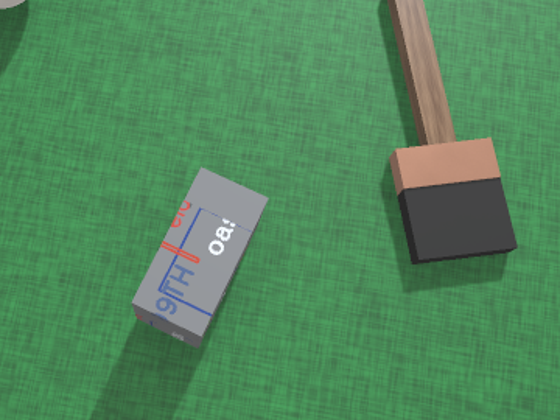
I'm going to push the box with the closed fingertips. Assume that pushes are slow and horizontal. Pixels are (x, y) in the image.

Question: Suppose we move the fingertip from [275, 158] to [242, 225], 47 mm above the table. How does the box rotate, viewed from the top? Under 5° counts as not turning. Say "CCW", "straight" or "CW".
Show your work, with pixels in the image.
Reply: In the image, it goes mostly down.
The center of mass is at [199, 261]. Projected to the push's height, it's at [200, 251].
The push's line passes right of the center of mass.
Pushing down, right of the center of mass, turns it clockwise.
Answer: CW
